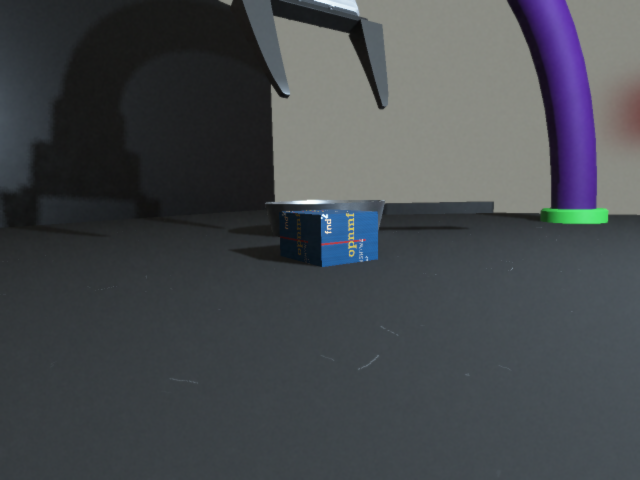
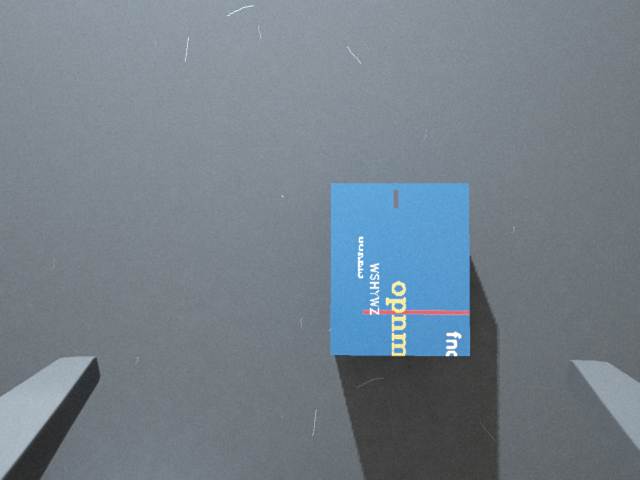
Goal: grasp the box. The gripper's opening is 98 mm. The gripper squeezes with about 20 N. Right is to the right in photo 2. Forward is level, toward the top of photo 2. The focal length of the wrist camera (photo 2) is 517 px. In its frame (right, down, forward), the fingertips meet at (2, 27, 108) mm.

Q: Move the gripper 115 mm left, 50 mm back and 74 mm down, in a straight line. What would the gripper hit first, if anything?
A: Nothing

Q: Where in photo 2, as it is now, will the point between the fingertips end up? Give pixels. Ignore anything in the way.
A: (5, 464)

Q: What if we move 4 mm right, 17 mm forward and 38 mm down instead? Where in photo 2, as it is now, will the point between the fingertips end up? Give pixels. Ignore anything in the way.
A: (345, 277)

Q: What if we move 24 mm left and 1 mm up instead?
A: (213, 368)

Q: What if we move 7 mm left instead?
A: (298, 368)
